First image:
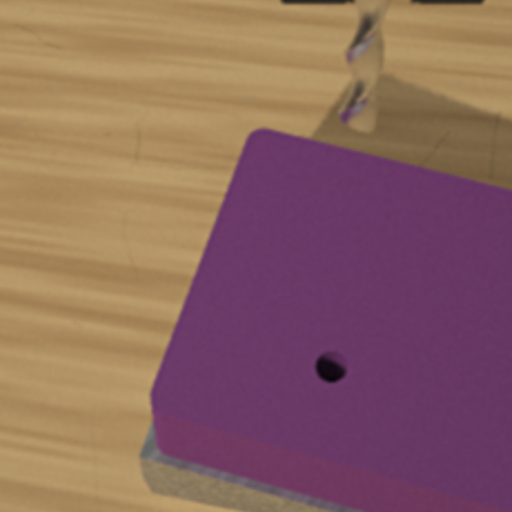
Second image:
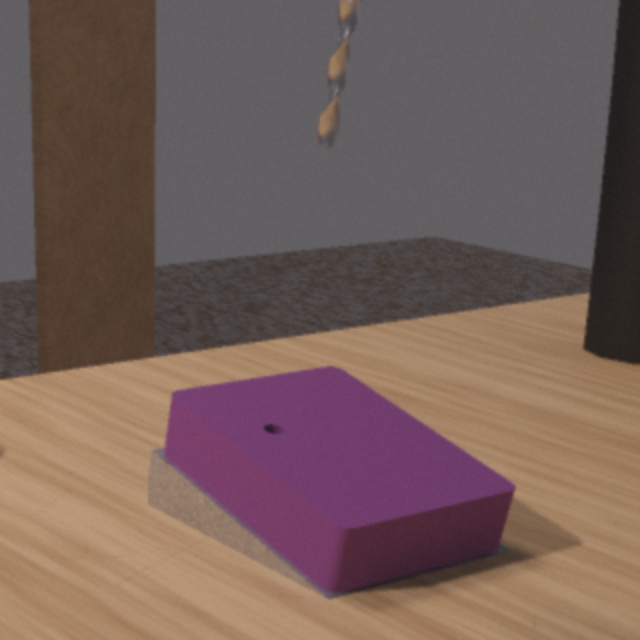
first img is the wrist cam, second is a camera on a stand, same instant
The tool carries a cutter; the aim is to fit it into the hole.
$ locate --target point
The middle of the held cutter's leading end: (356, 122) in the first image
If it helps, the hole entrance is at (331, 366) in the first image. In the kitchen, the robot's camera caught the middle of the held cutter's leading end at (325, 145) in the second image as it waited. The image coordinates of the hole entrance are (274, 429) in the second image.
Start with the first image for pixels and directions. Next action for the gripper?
It's lined up and straight, so slide it straight in.

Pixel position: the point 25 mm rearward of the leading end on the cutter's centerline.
(368, 10)

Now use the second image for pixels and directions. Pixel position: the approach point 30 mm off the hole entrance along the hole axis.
(291, 330)

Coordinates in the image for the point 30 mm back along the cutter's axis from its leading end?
(347, 21)

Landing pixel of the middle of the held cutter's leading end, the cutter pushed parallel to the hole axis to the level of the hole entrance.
(274, 429)

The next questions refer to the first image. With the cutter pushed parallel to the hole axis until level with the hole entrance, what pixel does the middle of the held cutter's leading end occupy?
(331, 366)

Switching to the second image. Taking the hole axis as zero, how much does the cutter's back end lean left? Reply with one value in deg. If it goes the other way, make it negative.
0
